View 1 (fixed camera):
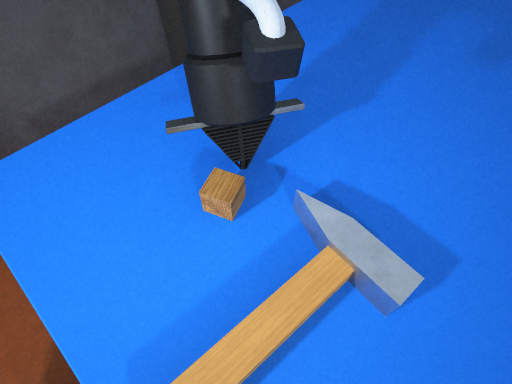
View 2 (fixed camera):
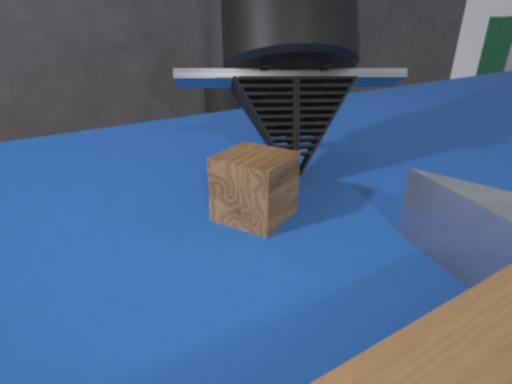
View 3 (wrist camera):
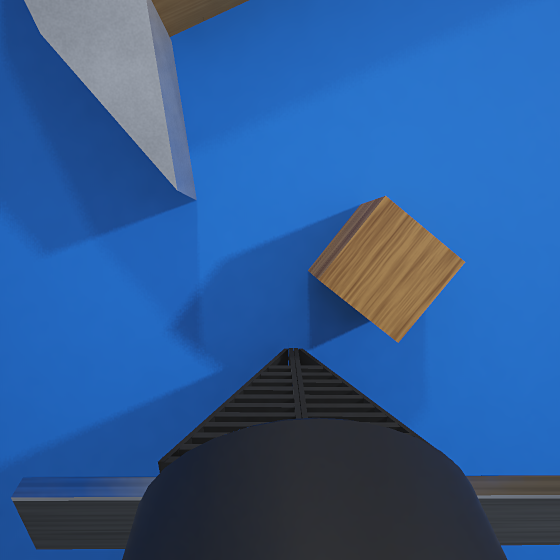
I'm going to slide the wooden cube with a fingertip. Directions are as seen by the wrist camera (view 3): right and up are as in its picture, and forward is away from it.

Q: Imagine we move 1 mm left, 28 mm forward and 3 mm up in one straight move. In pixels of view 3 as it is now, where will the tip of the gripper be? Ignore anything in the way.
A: (289, 340)

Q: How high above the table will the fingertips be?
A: -22 mm

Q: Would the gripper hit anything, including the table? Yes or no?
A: Yes
